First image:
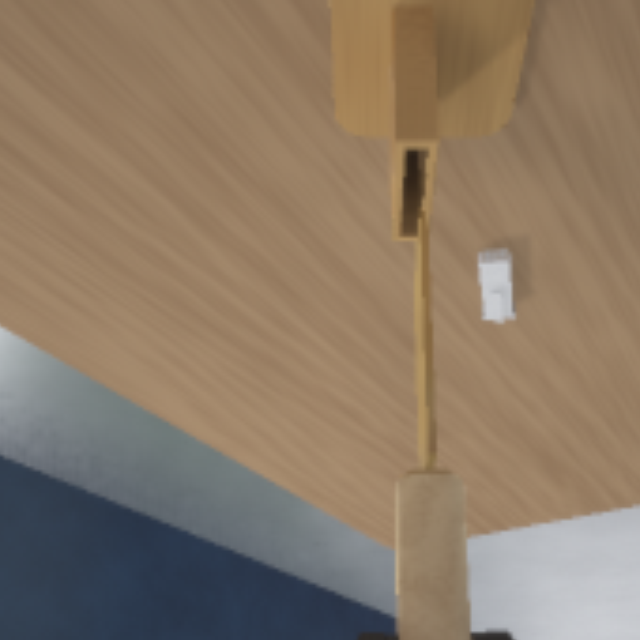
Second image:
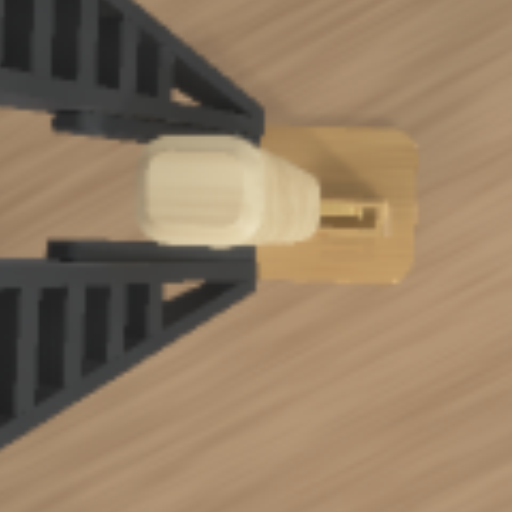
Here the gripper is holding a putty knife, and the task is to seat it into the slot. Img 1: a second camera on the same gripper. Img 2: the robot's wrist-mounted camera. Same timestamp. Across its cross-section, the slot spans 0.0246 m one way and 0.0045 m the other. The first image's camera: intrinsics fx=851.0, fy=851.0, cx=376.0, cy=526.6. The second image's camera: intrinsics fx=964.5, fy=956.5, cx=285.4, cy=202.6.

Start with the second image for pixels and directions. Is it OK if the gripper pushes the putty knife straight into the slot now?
Yes. It's lined up and straight, so guide it straight in.

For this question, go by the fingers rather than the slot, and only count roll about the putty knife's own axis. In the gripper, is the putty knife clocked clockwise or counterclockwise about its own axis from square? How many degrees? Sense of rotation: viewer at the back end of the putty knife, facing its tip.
0°

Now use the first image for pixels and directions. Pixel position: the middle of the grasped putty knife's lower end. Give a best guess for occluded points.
(419, 231)

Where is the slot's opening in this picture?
(413, 195)

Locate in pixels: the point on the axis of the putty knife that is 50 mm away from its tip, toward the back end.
(427, 457)

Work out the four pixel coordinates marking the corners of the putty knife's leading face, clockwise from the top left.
(419, 207), (423, 207), (419, 254), (415, 254)

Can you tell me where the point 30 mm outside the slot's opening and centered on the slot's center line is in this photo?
(417, 320)

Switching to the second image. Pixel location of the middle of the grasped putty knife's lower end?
(316, 212)

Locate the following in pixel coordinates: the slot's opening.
(322, 217)

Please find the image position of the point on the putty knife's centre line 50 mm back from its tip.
(282, 205)

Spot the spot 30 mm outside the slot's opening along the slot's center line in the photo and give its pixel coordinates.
(306, 214)

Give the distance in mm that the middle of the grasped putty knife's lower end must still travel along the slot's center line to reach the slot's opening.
9.4 mm

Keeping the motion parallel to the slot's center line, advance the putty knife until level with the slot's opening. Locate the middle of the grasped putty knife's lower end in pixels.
(320, 213)

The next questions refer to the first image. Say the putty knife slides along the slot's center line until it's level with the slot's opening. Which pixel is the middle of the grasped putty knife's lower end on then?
(418, 194)
